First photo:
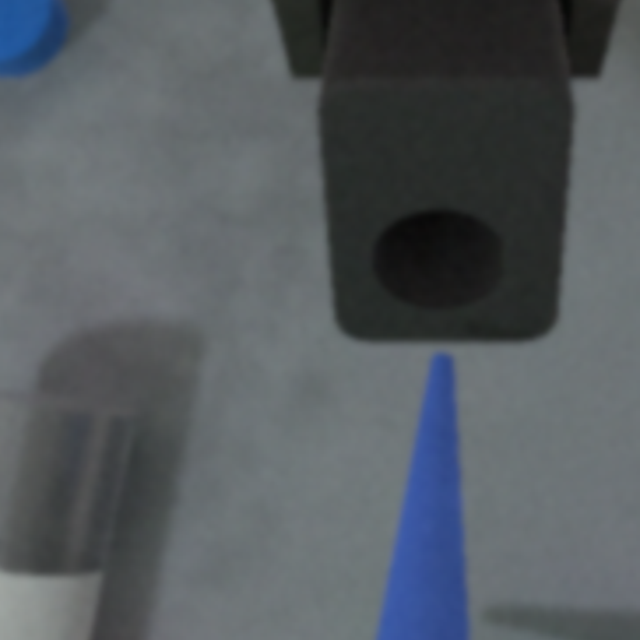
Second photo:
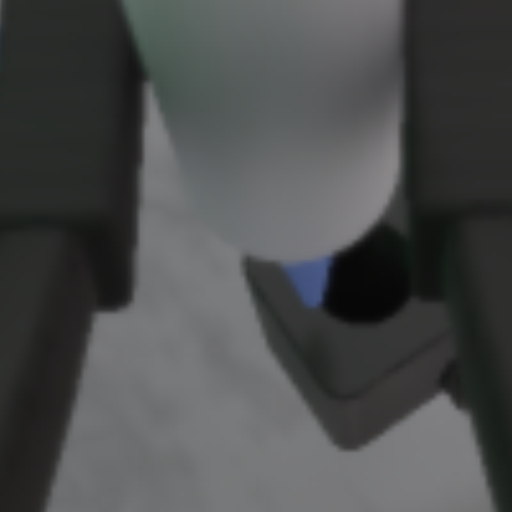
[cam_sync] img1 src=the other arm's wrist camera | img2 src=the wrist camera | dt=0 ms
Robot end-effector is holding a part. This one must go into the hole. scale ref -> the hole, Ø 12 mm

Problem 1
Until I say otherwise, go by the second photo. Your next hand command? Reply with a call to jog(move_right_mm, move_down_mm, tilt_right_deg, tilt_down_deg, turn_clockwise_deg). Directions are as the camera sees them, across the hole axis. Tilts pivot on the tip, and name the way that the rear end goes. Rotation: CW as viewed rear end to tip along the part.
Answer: jog(5.3, -4.0, 0, 3, 0)
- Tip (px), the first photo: (442, 360)
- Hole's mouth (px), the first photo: (439, 261)
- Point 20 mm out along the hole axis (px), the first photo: (438, 442)
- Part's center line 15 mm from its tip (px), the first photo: (432, 501)
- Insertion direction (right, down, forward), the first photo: [0.00, -0.59, 0.81]
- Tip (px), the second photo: (312, 298)
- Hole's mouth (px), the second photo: (363, 271)
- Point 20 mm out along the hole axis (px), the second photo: (361, 231)
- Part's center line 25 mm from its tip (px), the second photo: (302, 234)
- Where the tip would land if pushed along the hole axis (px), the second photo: (314, 307)
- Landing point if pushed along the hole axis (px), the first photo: (442, 314)
